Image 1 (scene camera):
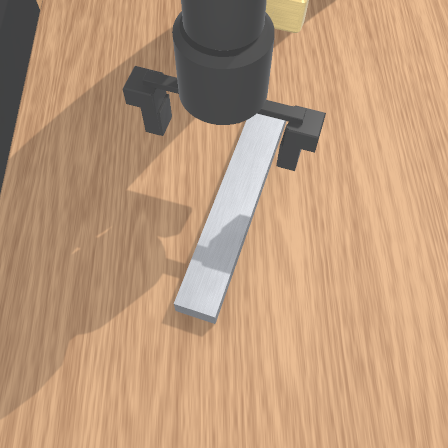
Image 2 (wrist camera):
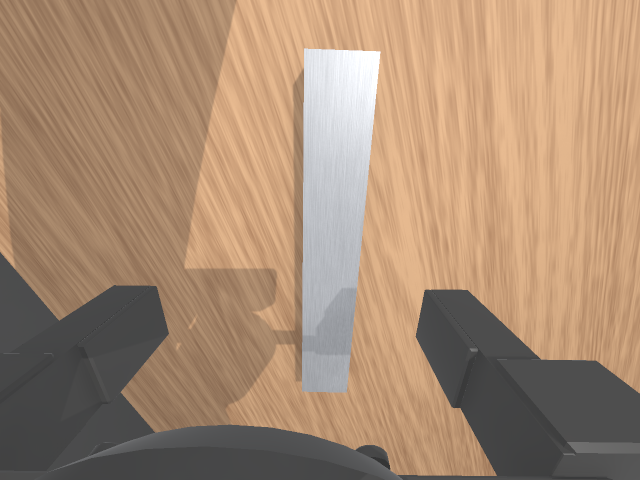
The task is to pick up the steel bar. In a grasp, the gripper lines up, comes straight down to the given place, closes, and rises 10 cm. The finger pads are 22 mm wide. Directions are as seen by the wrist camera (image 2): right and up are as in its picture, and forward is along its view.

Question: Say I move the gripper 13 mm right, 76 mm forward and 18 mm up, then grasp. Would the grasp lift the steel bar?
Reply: Yes

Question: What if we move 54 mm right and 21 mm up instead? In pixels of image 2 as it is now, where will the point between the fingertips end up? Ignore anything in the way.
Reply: (434, 255)

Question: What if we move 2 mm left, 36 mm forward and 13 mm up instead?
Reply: (297, 266)

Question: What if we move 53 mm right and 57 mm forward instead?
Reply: (389, 284)

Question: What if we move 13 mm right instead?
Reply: (325, 312)

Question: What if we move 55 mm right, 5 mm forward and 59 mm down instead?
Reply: (432, 458)

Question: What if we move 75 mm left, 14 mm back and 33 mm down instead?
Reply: (48, 429)

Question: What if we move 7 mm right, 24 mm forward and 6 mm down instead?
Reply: (311, 308)
